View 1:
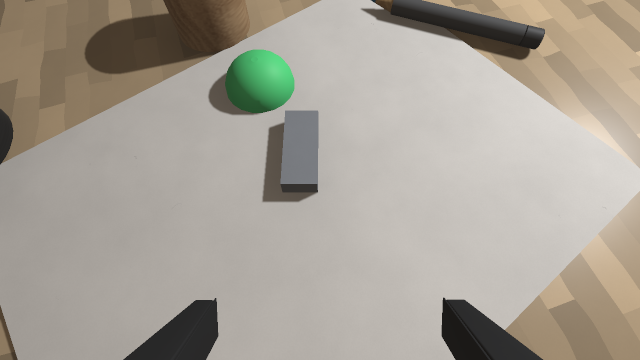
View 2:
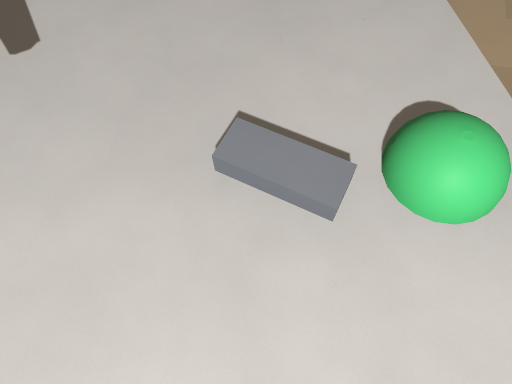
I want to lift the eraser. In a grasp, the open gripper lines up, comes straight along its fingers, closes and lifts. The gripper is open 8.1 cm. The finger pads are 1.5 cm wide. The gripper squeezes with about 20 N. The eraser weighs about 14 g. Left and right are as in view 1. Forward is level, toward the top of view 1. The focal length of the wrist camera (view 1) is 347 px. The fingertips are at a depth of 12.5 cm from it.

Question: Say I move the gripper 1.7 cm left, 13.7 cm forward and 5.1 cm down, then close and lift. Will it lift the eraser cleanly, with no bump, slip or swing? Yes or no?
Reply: No
